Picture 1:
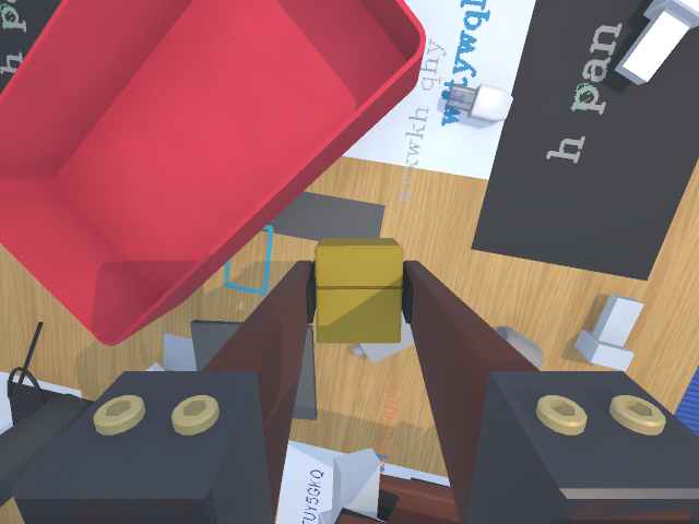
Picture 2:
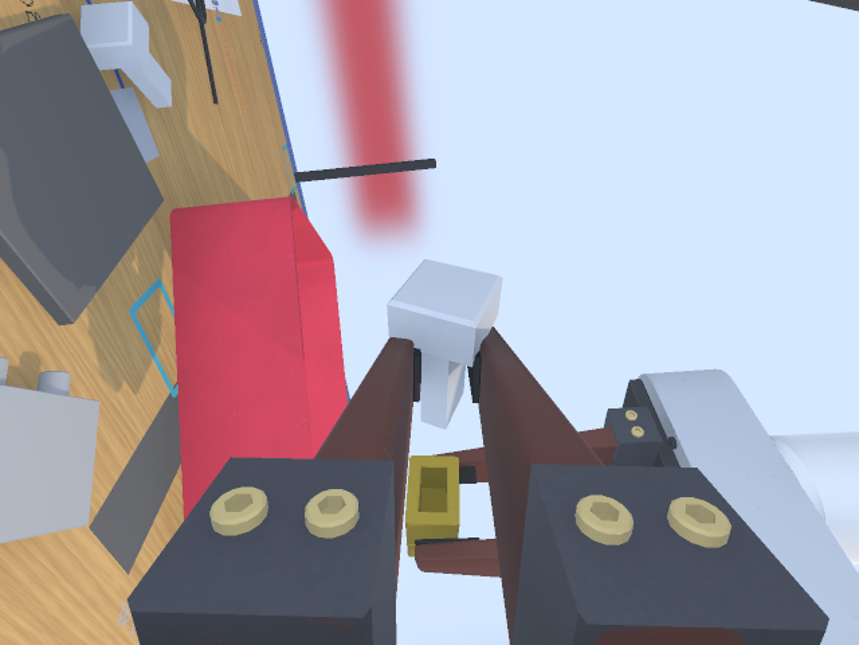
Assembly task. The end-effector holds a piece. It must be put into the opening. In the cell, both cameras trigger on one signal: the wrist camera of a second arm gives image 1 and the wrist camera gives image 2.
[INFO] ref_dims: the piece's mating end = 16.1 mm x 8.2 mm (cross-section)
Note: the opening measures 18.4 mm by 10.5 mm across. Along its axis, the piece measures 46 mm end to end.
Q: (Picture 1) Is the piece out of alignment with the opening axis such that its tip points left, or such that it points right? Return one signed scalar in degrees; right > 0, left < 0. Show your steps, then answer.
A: Tip at (357, 459)
20 mm back along its center line: (354, 503)
If it were straight, that would be at (357, 503)
The difference has a component of 2.2 px left
At about 2.52 px/mm, that's 2.2 / 2.52 = 0.9 mm
Its rear end leans asin(0.9 / 20) = 3° that way, so its tip points right
=> 3
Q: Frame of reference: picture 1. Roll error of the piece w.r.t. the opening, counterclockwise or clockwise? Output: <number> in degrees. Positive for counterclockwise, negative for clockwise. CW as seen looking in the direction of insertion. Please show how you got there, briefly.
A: Across its tip, its midline runs from (337, 464) to (376, 454)
Matched to the opening, that would run from (336, 459) to (378, 460)
So it's rolled about 21° clockwise
=> -21
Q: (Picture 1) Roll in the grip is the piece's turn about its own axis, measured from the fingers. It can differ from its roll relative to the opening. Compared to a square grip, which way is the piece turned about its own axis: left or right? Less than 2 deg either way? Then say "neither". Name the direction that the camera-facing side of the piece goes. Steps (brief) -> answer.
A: Across its tip, its midline runs from (337, 464) to (376, 454)
Square in the fingers, that would run from (336, 458) to (378, 460)
So it's rolled about 22° right
=> right
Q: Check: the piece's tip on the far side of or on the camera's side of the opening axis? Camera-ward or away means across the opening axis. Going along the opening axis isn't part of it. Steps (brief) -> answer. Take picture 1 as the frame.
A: Picture 1: tip at (357, 459), opening at (357, 331)
Picture 2: tip at (442, 406), opening at (433, 488)
Let g be the gap along the axis, d the offset away from picture 1's camera, and s the offset to the right in picture 1
s ≈ -0.1 mm
In picture 1 it looks 48.7 mm out along the axis: 0.92 g - 0.39 d = 48.7
In picture 2 it looks 2.5 mm across the axis (right is positive): -1.0 d + 0.02 s = 2.5
Solving: g = 51.9 mm, d = -2.5 mm
=> camera's side
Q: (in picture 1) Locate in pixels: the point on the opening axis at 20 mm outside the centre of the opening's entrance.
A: (357, 381)
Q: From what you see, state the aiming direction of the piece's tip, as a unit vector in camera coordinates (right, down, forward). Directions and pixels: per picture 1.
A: [0.04, -0.98, -0.20]
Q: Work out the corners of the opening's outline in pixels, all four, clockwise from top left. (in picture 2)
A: (421, 466), (446, 467), (446, 511), (418, 510)
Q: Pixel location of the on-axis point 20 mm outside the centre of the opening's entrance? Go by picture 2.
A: (433, 460)
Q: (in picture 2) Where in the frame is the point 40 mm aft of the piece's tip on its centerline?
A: (446, 305)
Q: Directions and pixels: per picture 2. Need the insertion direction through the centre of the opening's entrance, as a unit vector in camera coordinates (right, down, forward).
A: [0.00, 0.75, 0.66]
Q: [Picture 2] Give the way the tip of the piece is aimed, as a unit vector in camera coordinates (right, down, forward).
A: [-0.01, 0.78, 0.63]
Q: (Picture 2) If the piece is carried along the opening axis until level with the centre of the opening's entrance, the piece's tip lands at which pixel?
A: (439, 487)
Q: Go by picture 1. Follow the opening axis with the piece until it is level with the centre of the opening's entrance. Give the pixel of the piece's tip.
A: (357, 333)
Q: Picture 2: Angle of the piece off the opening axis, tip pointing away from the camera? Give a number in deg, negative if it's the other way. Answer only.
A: -3
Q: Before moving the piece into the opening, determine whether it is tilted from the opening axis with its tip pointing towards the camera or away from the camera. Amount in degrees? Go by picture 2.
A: towards, 3 deg
